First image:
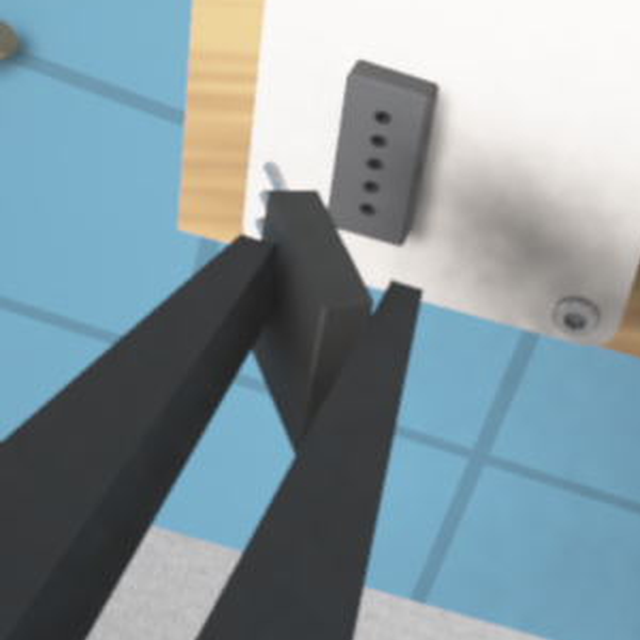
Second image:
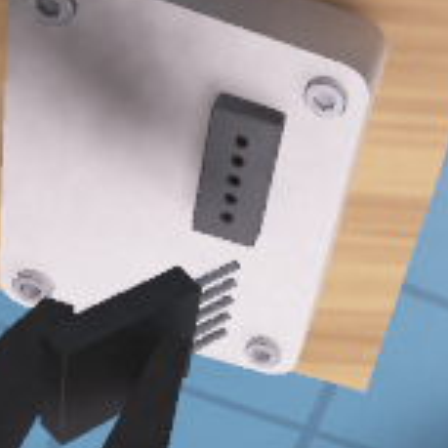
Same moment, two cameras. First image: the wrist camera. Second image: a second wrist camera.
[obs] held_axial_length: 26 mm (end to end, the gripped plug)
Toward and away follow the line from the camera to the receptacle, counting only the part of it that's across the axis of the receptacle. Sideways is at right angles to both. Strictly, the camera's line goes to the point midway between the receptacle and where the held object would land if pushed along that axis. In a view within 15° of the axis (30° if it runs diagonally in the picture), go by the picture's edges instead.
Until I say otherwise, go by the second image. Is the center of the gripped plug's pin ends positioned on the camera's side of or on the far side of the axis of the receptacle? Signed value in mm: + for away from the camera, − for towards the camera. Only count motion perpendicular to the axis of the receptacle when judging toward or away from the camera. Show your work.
The second image: tip at (230, 298), receptacle at (233, 180)
The first image: tip at (261, 222), receptacle at (375, 165)
Let g be the gap along the axis, d the offset away from the second image's camera, and s the offset to the right in the second image
s ≈ 6.3 mm
In the second image it looks 14.3 mm out along the axis: 0.63 g + 0.78 d - 0.02 s = 14.3
In the first image it looks 10.7 mm out along the axis: 0.64 g - 0.76 d + 0.07 s = 10.7
Solving: g = 19.4 mm, d = 2.8 mm
Answer: +2.8
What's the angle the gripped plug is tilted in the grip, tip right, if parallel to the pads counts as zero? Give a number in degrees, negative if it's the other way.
+34
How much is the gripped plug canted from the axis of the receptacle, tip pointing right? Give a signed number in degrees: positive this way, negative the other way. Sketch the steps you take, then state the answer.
Tip at (230, 298)
20 mm back along its center line: (95, 368)
If it were straight, that would be at (182, 404)
The difference has a component of 94.9 px left
At about 8.91 px/mm, that's 94.9 / 8.91 = 10.7 mm
Its rear end leans asin(10.7 / 20) = 32° that way, so its tip points right
Answer: +32
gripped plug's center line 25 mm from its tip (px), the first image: (331, 375)
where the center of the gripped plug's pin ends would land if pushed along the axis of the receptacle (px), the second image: (268, 214)
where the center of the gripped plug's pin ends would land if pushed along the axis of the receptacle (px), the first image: (328, 123)
